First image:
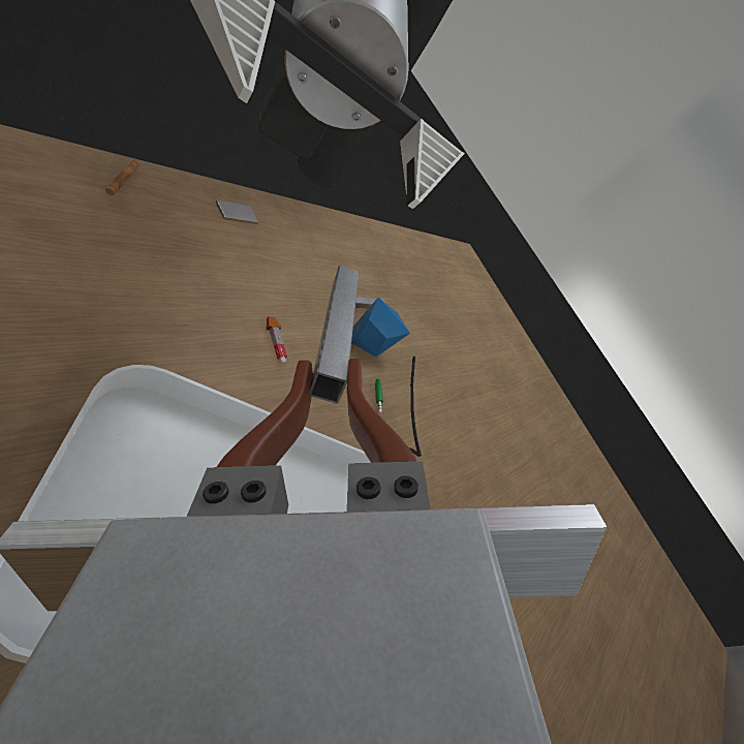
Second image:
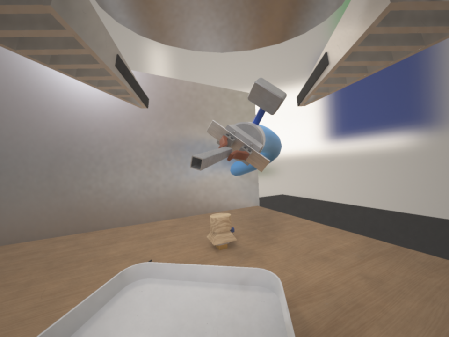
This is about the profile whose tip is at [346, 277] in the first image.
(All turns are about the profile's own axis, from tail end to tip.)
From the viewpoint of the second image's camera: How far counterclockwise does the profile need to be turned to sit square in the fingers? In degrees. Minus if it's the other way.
-21.4

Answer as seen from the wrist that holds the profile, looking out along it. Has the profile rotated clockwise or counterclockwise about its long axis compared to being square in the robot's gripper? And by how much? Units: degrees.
21.4° clockwise

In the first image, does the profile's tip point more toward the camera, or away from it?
away
